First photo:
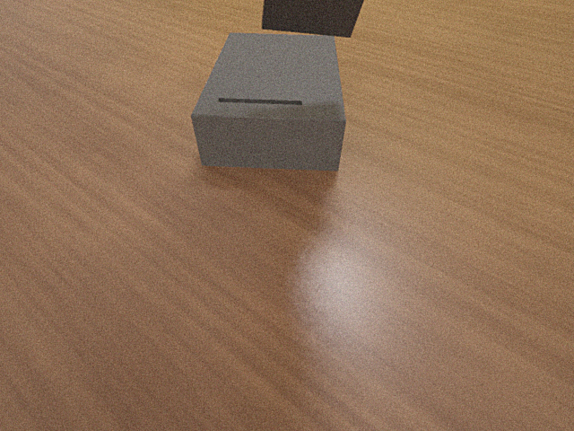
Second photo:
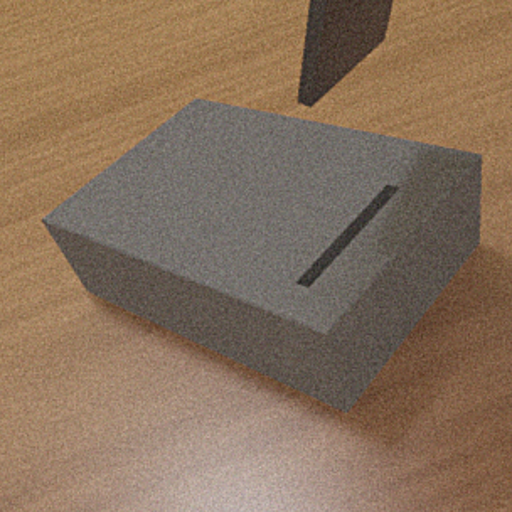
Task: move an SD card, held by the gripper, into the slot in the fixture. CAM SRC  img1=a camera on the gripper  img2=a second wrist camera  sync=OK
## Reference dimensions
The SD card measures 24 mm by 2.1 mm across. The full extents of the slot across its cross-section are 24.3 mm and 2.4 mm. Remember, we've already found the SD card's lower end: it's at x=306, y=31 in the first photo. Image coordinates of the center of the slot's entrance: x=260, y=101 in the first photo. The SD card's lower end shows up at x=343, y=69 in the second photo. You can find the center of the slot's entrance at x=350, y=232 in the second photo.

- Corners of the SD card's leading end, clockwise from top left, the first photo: x=261, y=24, x=349, y=33, x=350, y=38, x=261, y=29
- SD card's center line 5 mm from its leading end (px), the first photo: x=310, y=13
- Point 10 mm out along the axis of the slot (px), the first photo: x=258, y=66
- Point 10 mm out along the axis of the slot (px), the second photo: x=339, y=172
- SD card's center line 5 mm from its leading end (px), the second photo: x=350, y=31
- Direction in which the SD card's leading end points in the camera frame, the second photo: [-0.14, 0.57, 0.81]
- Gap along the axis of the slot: 17 mm
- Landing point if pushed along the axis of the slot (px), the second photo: x=359, y=176
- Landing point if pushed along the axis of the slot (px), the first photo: x=303, y=92

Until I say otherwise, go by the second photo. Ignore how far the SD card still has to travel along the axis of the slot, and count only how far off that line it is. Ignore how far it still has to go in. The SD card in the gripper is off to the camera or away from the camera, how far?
Away from the camera, 14 mm.

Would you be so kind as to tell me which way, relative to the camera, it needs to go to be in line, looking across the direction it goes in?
Toward the camera

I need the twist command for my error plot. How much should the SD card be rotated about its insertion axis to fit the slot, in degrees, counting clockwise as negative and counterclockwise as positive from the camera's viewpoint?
-8.7°

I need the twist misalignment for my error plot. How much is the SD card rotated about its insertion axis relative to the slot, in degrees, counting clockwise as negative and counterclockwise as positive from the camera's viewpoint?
8.7°

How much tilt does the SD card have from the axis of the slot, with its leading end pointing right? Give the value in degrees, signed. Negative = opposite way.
-18.9

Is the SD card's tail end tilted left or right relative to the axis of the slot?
Right

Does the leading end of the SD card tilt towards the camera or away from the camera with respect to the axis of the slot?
Away

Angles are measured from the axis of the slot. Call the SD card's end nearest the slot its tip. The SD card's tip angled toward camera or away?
away

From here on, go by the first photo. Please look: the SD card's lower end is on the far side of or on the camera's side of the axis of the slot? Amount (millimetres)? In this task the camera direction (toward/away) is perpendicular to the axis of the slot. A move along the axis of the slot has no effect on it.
Far side, 6 mm

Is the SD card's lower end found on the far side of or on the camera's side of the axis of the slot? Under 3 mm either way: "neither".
Far side
